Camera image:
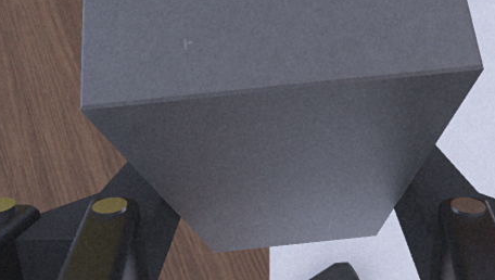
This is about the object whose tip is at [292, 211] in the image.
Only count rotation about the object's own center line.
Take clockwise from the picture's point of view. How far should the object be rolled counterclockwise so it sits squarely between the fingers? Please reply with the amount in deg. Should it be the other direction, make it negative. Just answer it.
-6
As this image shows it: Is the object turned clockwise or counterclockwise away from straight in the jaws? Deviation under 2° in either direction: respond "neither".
Counterclockwise
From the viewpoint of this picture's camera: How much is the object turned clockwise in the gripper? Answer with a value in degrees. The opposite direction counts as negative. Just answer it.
-6
